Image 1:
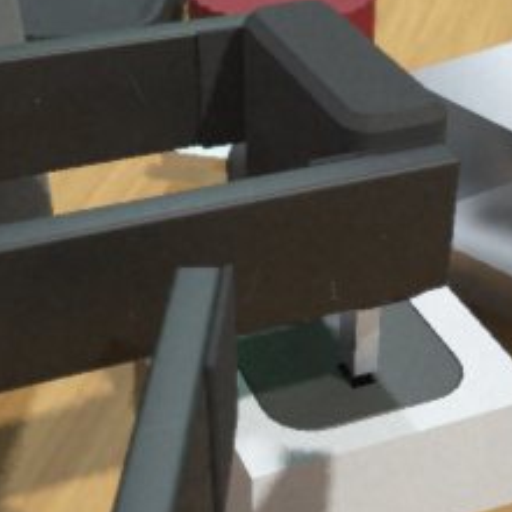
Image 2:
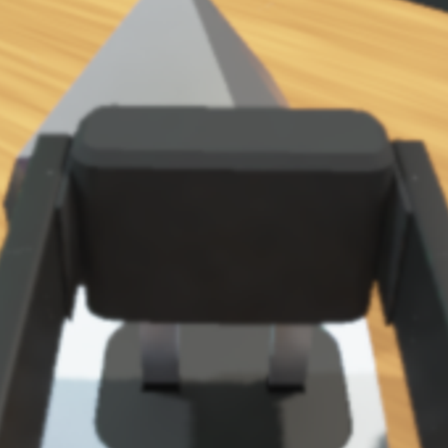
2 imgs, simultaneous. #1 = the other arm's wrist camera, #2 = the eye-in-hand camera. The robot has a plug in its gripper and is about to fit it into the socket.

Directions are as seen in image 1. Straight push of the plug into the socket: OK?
Yes. It's lined up and straight, so guide it straight in.
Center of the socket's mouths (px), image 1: (329, 335)
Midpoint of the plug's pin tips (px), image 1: (330, 327)
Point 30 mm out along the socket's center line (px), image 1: (333, 183)
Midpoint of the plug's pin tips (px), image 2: (223, 377)
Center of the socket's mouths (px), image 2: (223, 384)
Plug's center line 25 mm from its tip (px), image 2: (228, 267)
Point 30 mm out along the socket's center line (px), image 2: (229, 252)
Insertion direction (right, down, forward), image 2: [-0.01, 0.86, 0.51]
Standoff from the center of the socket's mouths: 2 mm
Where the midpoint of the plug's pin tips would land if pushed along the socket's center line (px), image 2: (223, 384)
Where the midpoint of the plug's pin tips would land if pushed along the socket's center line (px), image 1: (330, 335)
